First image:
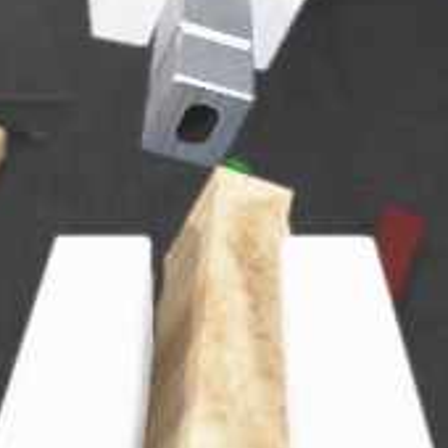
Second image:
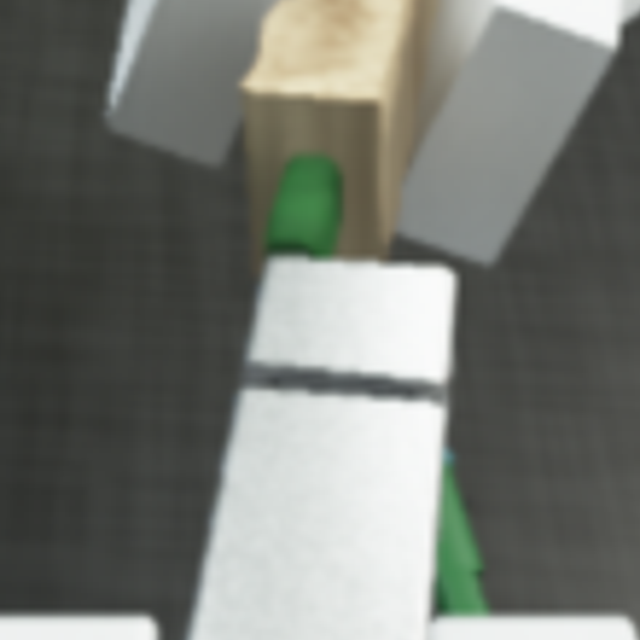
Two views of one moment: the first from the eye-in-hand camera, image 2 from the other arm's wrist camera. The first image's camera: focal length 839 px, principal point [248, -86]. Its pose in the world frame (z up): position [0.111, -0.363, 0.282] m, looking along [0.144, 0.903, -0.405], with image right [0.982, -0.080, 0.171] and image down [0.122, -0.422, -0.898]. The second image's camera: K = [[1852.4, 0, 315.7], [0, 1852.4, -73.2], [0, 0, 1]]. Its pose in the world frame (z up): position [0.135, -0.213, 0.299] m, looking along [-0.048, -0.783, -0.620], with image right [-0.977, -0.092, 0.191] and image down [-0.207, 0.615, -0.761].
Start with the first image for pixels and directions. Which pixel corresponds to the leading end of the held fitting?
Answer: [230, 176]

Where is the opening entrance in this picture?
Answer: [196, 125]

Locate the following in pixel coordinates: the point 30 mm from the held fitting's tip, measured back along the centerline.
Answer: [209, 434]

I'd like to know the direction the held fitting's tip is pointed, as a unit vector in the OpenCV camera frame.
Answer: [0.04, -0.46, 0.89]

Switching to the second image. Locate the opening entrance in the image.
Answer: [357, 350]

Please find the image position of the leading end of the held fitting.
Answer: [291, 274]

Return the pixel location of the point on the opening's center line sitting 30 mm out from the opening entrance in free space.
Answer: [398, 51]

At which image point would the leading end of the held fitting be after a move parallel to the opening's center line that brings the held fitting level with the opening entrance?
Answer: [277, 347]

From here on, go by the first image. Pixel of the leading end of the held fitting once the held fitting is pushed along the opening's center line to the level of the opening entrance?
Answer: [230, 137]

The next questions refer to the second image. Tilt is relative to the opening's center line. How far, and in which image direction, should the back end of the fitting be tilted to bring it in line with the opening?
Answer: 4° to the left

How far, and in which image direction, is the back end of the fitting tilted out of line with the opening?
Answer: 4° to the right

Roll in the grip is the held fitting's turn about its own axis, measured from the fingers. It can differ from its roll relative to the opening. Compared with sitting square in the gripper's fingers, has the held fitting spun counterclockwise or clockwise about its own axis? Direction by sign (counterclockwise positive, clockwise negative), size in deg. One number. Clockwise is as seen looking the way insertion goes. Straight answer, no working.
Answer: -22

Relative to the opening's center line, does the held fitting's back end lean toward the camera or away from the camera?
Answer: Toward

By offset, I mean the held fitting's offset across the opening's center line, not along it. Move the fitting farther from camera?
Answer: No

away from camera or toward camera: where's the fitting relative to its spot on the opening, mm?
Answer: away from camera, 1 mm
